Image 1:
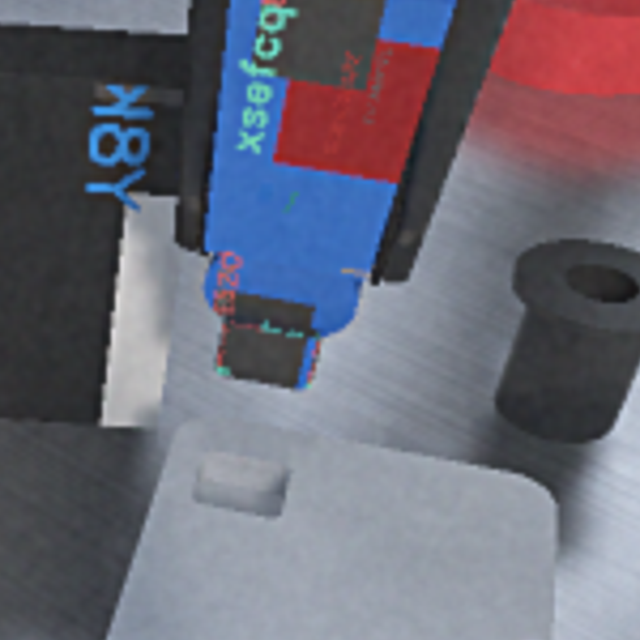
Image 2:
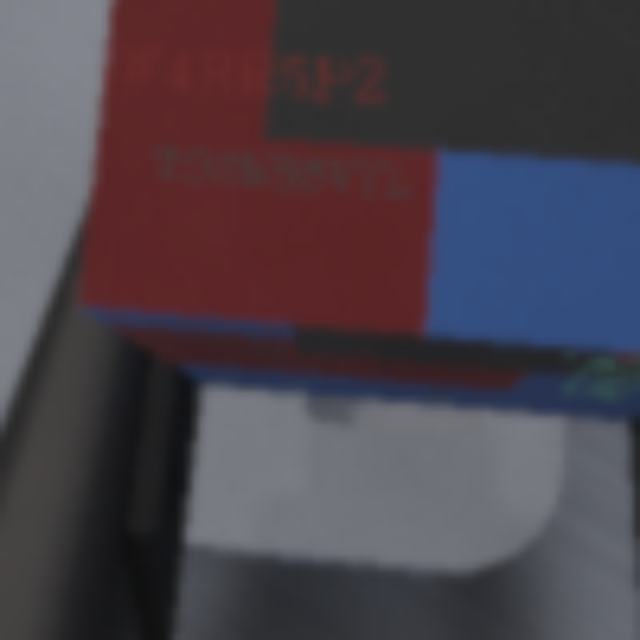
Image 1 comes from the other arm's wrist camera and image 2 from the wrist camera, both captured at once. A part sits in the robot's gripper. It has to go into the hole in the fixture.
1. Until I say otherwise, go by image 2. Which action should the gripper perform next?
It's lined up and straight, so push it straight in.

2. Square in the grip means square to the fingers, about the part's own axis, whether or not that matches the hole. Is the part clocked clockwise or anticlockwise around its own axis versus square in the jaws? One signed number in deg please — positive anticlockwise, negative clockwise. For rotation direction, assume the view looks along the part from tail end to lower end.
-1.6
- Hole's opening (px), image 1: [241, 483]
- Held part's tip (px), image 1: [267, 359]
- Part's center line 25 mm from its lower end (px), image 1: [299, 210]
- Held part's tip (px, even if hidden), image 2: [412, 284]
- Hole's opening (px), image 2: [402, 335]
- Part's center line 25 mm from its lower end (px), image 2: [426, 208]
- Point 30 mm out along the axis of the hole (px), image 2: [414, 269]
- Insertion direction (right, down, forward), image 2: [0.11, 0.19, 0.98]
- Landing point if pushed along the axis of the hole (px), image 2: [402, 336]
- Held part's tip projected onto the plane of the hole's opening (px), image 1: [241, 483]
